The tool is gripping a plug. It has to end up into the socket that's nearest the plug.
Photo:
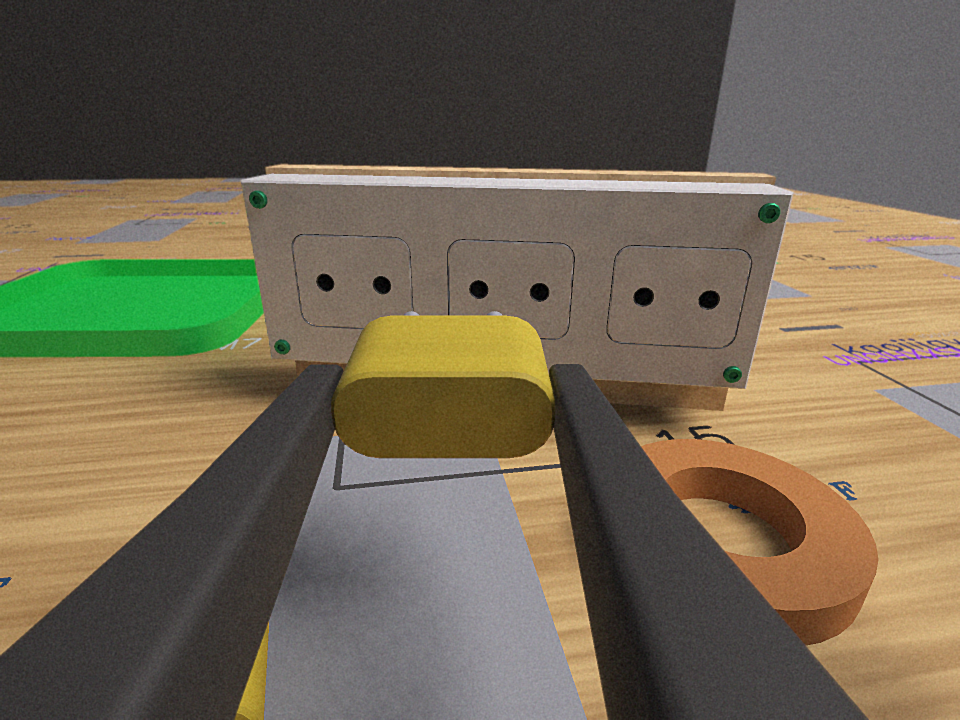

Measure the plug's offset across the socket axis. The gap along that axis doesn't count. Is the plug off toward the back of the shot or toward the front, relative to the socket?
Toward the front
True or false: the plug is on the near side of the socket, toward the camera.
True
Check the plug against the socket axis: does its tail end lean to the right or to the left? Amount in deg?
9 degrees right
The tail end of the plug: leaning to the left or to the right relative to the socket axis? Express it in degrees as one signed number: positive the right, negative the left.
+9
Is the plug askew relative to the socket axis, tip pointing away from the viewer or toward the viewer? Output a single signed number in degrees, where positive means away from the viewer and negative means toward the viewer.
-1
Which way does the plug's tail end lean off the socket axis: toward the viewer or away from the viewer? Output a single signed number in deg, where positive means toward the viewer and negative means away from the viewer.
-1
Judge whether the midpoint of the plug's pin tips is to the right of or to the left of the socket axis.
Left
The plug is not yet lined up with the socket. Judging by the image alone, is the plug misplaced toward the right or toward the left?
Toward the left
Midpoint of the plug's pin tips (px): [453, 319]
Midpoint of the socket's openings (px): [508, 291]
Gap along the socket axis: 46.0 mm
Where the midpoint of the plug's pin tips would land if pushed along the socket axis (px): [479, 267]
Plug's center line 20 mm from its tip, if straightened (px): [435, 354]
